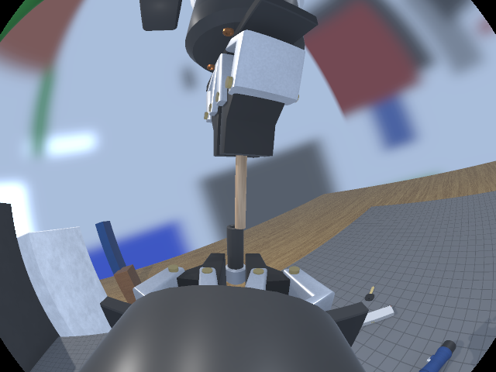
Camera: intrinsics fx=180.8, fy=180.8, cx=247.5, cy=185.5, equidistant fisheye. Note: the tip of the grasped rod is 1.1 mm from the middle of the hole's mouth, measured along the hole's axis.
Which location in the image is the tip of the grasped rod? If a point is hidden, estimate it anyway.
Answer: (240, 227)
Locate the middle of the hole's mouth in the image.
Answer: (235, 226)
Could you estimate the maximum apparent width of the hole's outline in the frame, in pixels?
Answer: 11
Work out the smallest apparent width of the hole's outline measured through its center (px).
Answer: 3
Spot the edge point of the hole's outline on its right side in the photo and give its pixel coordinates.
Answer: (240, 226)
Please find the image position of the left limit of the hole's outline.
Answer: (229, 226)
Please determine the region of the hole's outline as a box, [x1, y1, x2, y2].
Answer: [229, 224, 240, 227]
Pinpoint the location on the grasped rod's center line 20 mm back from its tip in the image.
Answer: (240, 187)
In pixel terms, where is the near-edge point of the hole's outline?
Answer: (235, 227)
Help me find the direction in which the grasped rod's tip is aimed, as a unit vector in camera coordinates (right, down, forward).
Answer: [-0.02, 1.00, 0.10]
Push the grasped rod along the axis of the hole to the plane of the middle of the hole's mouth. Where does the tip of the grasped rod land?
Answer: (240, 229)
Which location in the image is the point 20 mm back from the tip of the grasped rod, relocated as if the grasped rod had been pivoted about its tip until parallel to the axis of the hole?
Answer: (240, 187)
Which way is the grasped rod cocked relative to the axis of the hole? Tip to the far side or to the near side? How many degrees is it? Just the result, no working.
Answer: 3 degrees to the far side
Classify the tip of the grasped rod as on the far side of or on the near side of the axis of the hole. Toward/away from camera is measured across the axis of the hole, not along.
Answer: near side
